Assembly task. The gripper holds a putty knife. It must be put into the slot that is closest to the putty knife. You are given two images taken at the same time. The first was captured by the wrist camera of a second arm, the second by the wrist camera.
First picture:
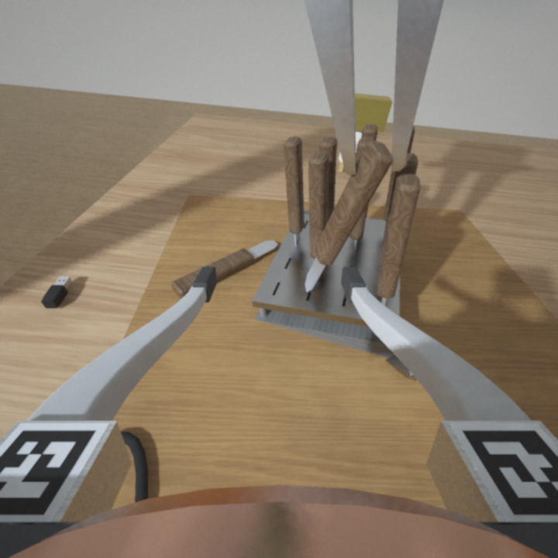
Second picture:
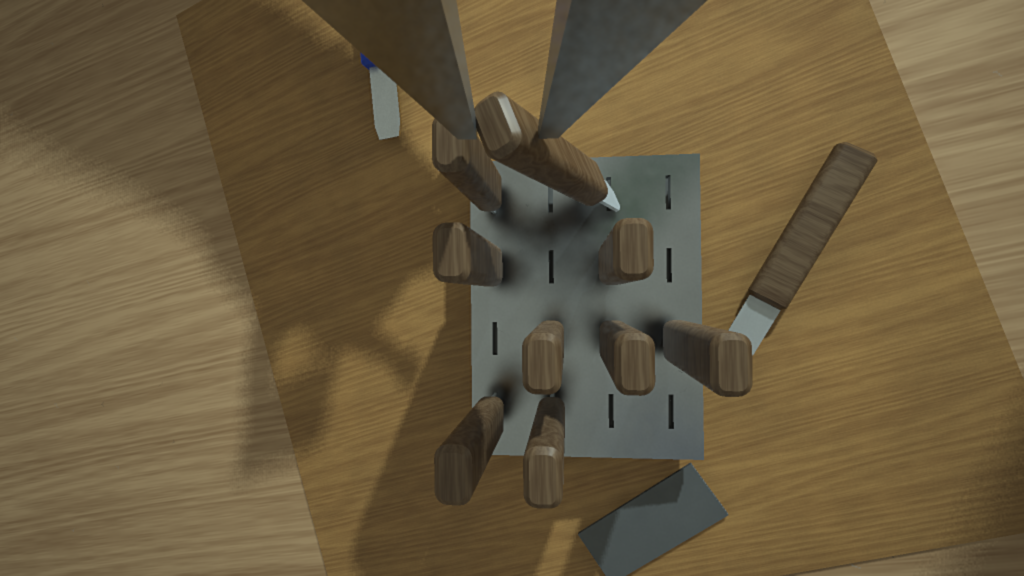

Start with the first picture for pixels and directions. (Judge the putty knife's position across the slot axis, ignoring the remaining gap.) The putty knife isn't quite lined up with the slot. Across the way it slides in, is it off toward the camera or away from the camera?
away

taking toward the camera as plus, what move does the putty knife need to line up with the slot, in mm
+3.9 mm

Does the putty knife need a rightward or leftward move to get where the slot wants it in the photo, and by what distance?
Rightward, 2.5 mm

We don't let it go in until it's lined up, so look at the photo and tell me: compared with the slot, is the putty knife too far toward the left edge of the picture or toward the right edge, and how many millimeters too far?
Toward the left edge, 2.5 mm

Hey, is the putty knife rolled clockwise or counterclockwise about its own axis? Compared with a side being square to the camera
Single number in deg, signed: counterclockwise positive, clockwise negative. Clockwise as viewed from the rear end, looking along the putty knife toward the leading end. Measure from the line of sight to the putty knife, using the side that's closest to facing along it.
+29

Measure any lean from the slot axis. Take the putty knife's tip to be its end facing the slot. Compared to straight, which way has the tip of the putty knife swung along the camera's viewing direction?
Away from the camera

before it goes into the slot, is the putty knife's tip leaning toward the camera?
no

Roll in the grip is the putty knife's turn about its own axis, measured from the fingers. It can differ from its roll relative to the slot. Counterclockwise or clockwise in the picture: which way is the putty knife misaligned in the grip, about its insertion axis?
counterclockwise

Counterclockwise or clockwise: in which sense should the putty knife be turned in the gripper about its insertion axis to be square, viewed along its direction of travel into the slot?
Clockwise

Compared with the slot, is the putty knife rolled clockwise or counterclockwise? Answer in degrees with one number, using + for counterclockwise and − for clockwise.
+23

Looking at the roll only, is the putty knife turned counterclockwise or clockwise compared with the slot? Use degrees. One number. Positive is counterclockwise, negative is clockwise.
+23

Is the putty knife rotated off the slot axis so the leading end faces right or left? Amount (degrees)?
21° left

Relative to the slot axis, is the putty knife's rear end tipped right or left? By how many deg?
21° right

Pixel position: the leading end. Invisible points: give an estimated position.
(306, 288)

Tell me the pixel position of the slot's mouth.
(309, 293)

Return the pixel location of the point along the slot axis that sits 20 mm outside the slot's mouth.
(309, 274)

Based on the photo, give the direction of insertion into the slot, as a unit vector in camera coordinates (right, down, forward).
[0.08, 0.76, 0.65]

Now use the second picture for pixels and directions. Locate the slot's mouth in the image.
(608, 194)

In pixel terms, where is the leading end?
(616, 199)

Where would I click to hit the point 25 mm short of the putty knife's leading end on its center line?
(599, 189)

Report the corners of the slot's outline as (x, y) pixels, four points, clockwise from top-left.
(605, 177), (610, 177), (611, 210), (606, 211)

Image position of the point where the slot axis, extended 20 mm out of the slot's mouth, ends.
(611, 185)

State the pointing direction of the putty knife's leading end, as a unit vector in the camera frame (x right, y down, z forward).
[0.47, 0.03, 0.88]

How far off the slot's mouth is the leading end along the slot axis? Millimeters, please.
2.5 mm

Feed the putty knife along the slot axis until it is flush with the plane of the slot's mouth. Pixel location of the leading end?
(615, 200)

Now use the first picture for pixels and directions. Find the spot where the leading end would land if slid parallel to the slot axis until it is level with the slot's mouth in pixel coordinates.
(306, 290)
